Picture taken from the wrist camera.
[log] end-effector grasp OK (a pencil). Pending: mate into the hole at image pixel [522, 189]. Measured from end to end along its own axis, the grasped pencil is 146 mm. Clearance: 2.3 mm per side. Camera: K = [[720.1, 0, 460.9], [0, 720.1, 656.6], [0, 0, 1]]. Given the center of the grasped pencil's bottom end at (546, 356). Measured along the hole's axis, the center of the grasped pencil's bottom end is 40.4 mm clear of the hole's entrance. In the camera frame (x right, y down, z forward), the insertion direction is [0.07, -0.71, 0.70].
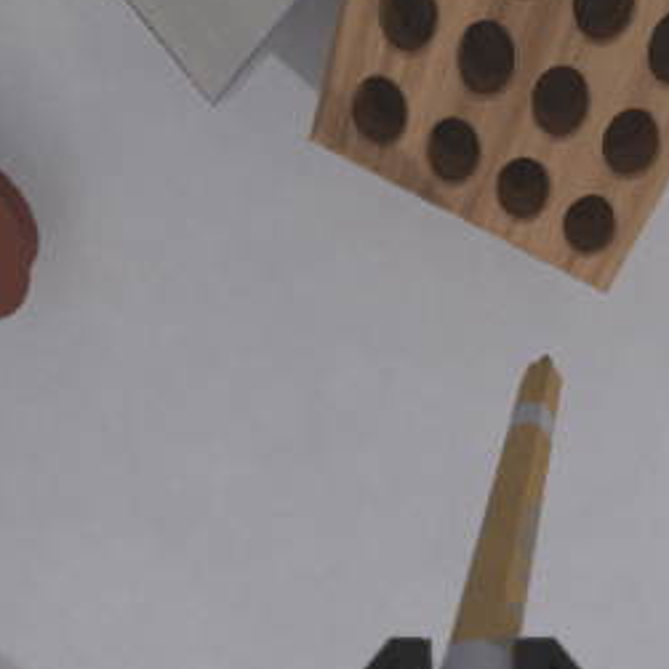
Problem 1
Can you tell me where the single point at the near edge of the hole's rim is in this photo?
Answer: (522, 157)

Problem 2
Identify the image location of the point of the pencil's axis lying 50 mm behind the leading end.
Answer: (530, 430)

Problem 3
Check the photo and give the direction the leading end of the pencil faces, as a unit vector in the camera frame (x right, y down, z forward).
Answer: [0.16, -0.65, 0.74]

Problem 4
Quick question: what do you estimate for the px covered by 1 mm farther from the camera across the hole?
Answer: 4.0

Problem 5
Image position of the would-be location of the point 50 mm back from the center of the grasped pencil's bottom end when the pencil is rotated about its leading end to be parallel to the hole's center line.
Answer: (548, 445)

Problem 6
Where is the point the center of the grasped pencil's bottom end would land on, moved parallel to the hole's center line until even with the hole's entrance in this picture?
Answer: (545, 303)

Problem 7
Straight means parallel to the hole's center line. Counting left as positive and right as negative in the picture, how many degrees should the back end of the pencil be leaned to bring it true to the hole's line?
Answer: -5°

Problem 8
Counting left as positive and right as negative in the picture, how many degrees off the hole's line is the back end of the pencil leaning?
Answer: 5°

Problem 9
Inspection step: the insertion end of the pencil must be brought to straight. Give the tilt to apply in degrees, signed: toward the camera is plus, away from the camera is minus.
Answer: 4°

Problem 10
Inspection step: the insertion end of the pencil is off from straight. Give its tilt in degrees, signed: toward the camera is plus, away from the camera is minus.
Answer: -4°

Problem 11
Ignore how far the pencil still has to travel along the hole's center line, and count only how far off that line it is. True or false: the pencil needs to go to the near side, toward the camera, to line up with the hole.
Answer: True

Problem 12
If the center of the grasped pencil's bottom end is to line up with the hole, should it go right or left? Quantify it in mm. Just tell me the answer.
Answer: Left, 7.5 mm

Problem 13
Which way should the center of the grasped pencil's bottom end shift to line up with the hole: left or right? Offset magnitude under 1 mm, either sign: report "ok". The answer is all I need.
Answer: Left
